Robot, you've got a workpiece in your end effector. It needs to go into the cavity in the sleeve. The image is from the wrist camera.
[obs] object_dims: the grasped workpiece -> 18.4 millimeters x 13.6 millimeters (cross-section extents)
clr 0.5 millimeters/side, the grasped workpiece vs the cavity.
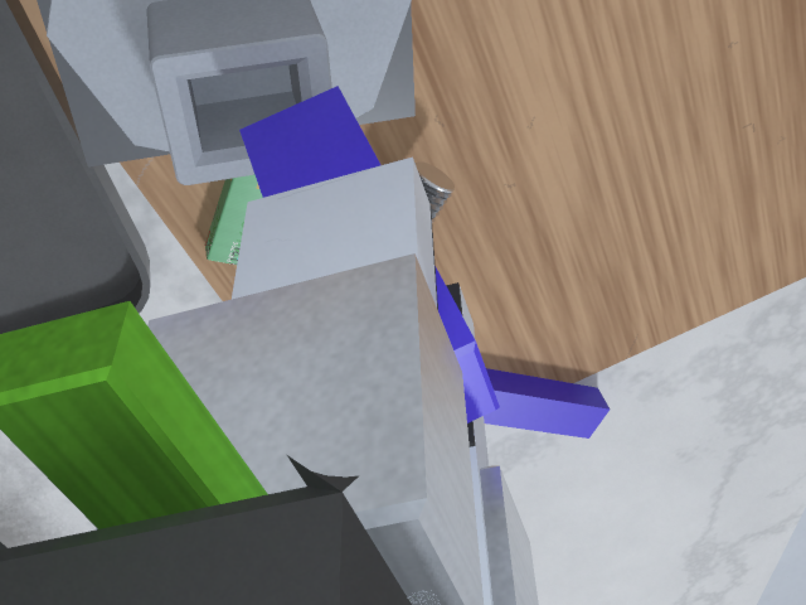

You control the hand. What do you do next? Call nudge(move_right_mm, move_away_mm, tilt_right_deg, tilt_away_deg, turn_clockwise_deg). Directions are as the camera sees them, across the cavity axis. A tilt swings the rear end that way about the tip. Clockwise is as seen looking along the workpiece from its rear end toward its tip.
nudge(-7.8, -3.1, -4, -2, 15)
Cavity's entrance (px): (249, 113)
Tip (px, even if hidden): (302, 136)
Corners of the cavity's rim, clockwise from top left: (187, 84), (298, 68), (307, 140), (203, 157)
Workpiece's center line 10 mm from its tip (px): (315, 166)
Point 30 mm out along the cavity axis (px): (270, 204)
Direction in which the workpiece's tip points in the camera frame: [-0.30, -0.63, 0.72]
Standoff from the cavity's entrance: 7.0 mm
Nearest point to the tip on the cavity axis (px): (254, 132)
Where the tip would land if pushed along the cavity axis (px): (296, 118)
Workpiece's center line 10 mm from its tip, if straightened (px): (311, 165)
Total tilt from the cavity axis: 4°
